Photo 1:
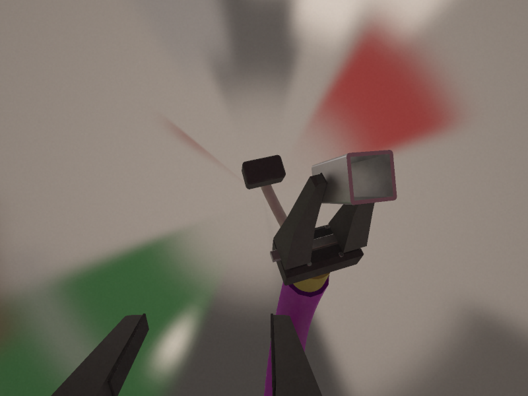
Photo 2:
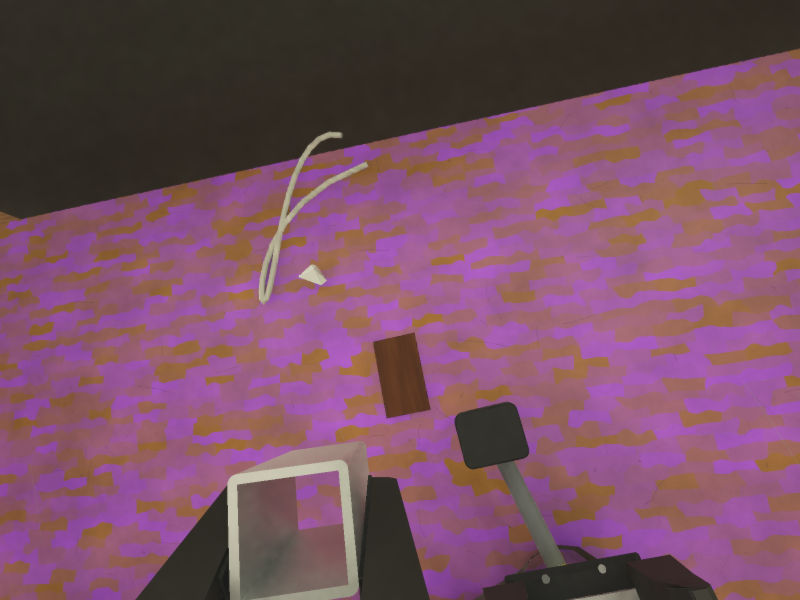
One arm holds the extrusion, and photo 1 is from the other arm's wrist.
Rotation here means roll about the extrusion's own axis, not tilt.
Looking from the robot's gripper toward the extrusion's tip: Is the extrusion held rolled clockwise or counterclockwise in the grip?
Counterclockwise
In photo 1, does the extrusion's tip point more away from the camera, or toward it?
Toward
